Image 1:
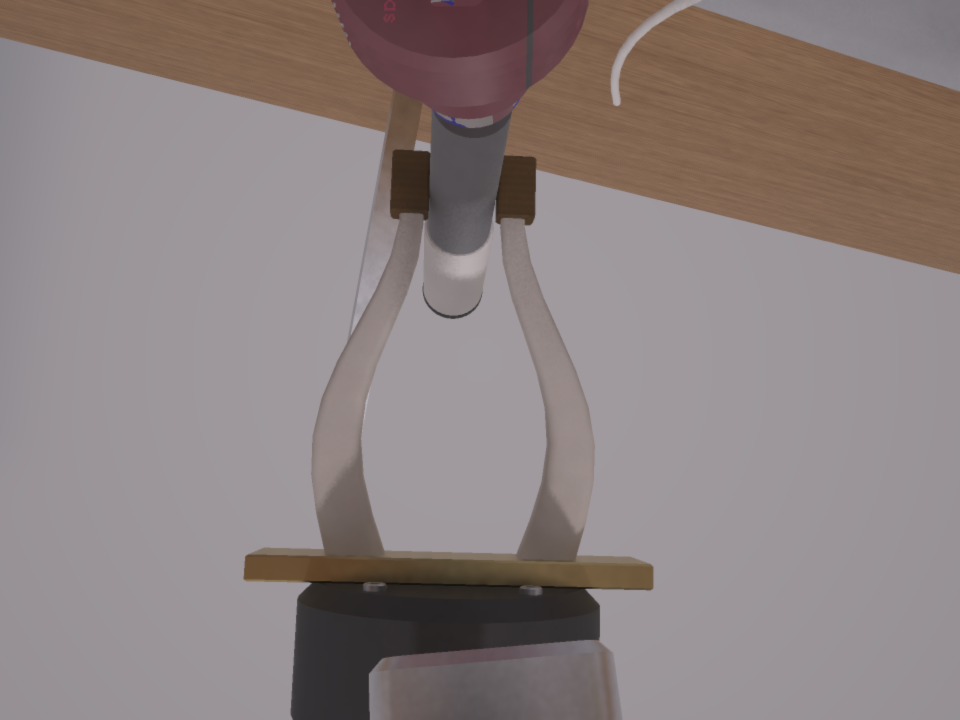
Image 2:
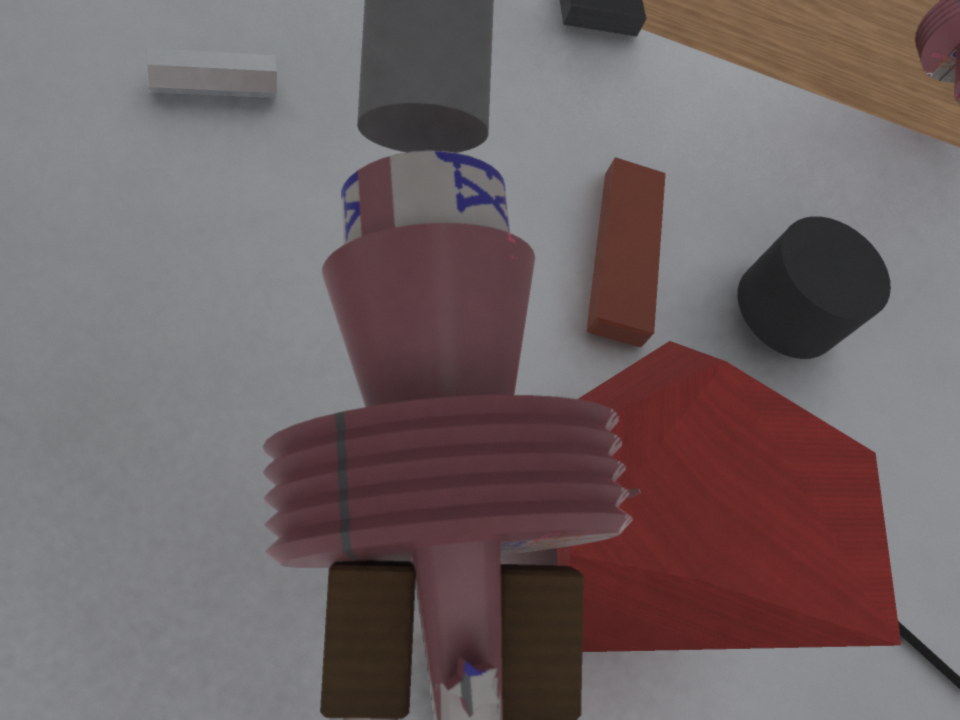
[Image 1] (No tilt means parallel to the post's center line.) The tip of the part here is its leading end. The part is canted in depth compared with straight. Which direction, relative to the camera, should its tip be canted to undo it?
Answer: Toward the camera

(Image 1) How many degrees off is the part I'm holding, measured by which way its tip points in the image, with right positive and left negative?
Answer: 5.8°

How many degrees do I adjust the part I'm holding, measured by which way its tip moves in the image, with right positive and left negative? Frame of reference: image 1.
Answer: -5.8°
